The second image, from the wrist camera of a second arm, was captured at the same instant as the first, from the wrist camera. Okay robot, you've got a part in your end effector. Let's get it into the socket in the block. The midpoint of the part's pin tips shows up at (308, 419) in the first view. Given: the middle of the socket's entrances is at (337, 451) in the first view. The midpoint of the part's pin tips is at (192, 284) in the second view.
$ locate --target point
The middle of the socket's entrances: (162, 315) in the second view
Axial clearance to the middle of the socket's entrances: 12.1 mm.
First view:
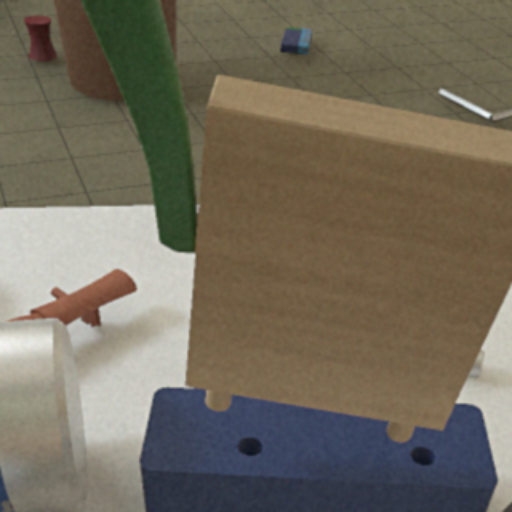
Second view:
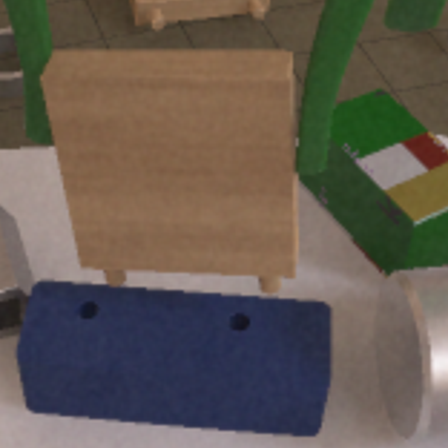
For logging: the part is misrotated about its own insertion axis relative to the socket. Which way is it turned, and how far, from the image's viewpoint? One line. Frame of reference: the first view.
clockwise 3 degrees
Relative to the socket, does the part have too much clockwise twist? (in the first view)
Yes.
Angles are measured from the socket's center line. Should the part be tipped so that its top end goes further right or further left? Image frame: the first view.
left
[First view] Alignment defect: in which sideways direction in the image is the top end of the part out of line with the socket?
Right
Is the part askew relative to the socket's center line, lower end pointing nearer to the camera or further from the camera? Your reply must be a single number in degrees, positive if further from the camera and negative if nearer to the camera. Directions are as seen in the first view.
+3
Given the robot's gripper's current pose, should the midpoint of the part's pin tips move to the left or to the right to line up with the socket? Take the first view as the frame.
Right
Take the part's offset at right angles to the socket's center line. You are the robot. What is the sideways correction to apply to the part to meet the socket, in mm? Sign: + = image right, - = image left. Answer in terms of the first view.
+7.8 mm
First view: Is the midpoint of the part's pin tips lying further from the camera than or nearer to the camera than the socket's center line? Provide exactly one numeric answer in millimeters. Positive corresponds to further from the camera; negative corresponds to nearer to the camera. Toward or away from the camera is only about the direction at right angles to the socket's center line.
-2.9
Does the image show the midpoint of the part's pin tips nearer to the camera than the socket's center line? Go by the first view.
Yes
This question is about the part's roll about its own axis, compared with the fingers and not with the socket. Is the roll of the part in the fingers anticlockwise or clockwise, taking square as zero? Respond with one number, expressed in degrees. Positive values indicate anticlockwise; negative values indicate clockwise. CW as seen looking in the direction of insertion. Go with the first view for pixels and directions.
+1
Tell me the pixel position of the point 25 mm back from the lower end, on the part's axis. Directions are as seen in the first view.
(329, 339)
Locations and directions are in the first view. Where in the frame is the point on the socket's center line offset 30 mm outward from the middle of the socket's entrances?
(351, 355)
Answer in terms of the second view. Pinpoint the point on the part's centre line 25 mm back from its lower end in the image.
(184, 215)
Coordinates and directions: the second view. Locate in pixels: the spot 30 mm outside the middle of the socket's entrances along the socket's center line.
(161, 242)
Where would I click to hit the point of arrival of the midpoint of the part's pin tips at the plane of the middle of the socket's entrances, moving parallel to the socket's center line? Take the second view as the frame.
(191, 312)
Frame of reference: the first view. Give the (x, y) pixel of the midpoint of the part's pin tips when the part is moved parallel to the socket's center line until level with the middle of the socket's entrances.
(304, 455)
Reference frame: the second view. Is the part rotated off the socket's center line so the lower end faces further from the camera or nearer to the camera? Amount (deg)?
4° nearer
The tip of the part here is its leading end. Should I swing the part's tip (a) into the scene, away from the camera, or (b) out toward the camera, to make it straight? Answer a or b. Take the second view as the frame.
a
